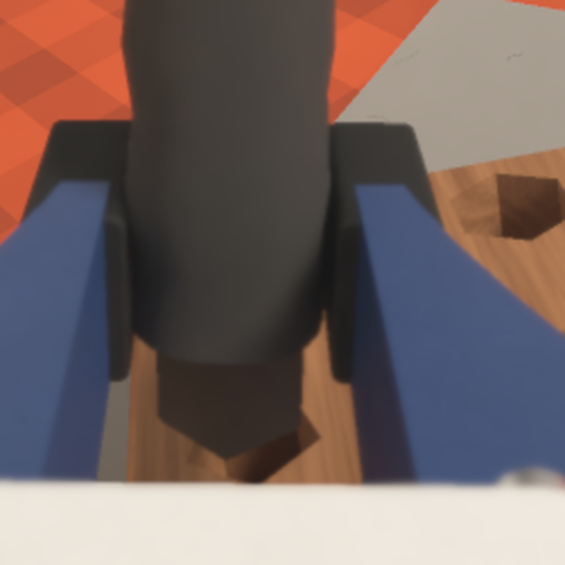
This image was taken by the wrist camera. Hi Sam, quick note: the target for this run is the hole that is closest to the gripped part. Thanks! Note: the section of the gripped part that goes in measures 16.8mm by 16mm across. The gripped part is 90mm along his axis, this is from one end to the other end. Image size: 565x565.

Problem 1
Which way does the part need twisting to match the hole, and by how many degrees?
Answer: Counterclockwise, 7°
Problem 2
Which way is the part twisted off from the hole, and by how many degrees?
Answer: Clockwise, 7°
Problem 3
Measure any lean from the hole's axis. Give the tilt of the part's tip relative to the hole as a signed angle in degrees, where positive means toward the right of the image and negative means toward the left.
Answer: -11°
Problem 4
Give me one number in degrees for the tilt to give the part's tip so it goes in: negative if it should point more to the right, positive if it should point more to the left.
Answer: -11°
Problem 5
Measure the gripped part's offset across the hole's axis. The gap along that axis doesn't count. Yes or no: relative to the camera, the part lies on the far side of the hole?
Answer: No
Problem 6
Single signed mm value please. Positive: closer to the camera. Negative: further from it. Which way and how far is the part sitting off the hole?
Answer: 8.7
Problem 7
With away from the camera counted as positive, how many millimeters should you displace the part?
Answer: 8.7 mm
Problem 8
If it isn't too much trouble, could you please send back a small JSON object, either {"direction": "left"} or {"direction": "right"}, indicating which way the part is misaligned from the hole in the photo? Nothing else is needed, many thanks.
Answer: {"direction": "left"}
